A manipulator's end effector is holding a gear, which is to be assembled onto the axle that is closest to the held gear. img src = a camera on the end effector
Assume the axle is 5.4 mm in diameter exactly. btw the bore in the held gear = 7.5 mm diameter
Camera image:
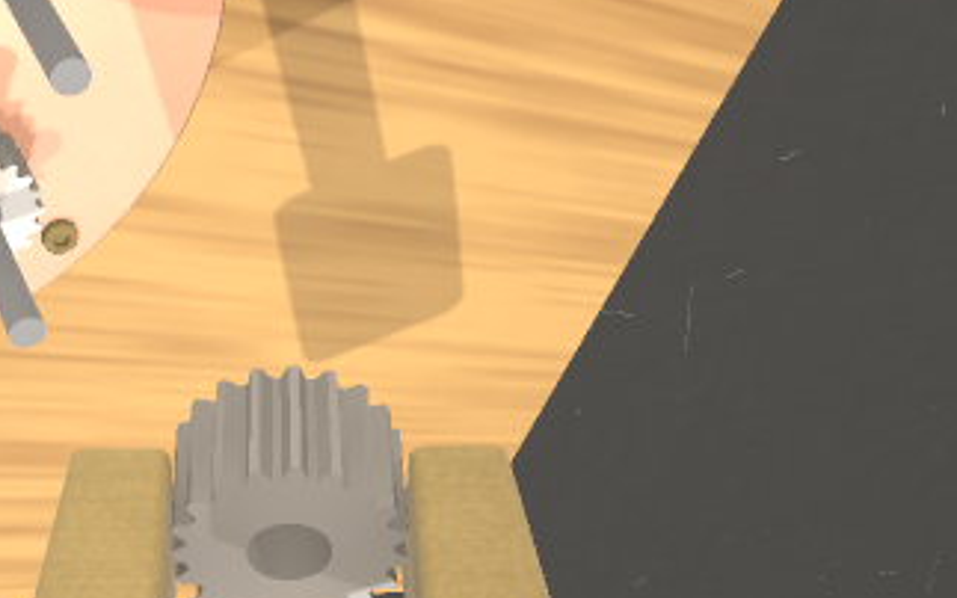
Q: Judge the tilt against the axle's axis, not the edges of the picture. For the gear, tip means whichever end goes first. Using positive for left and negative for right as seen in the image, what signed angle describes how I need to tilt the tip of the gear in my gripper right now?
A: 20°

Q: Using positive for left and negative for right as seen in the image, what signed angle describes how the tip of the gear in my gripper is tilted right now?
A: -20°

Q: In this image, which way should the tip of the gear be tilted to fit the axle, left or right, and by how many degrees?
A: Left, 20 degrees

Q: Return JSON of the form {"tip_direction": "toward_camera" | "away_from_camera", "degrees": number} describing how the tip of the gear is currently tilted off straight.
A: {"tip_direction": "away_from_camera", "degrees": 8}

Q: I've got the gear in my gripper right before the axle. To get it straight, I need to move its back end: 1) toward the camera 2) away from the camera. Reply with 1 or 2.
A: 2

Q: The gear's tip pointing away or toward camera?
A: away

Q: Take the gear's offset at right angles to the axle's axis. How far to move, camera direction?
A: 1 mm away from the camera.

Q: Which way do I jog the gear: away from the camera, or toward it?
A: away
